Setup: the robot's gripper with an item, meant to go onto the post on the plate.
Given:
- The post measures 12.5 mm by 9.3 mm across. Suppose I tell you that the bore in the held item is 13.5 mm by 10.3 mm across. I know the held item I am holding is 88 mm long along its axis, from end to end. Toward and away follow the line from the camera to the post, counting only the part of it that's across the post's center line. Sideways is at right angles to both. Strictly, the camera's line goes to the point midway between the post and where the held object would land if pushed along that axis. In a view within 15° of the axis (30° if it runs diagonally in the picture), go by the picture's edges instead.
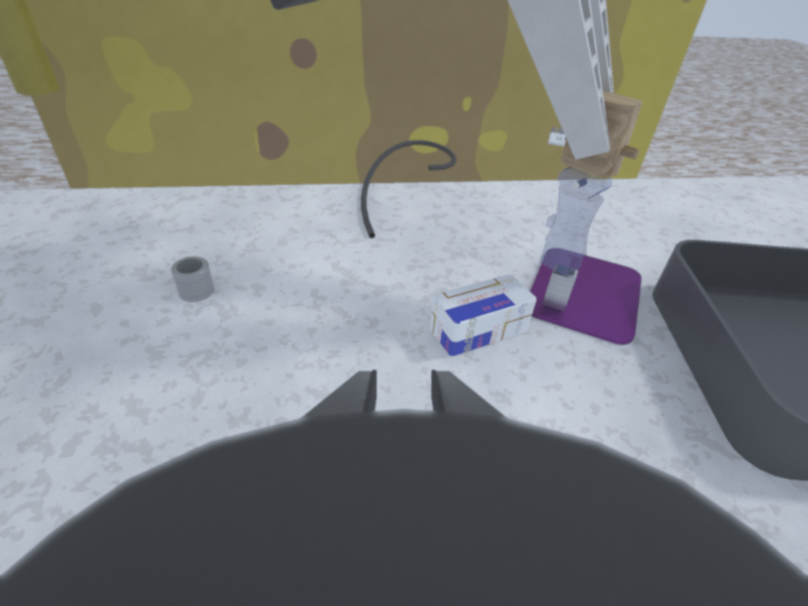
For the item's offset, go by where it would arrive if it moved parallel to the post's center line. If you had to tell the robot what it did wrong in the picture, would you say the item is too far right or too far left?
I'd say it's too far left.
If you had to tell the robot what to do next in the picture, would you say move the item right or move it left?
I'd say move it right.
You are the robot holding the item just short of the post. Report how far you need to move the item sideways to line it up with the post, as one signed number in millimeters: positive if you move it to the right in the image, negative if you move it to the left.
+4 mm
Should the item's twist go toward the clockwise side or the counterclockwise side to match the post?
counterclockwise
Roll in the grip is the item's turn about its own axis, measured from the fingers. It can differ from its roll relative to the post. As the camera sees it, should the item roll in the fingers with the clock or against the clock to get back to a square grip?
against the clock
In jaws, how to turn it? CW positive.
-24.1°
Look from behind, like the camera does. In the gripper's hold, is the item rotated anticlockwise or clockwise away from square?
It's rotated clockwise by 24.1 degrees.
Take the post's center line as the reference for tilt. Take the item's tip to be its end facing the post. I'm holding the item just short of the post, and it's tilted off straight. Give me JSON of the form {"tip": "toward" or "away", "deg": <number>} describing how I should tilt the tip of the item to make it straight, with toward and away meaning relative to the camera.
{"tip": "away", "deg": 2.7}
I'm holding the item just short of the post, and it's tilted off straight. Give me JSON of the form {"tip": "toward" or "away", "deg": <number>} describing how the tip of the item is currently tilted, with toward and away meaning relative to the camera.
{"tip": "toward", "deg": 2.7}
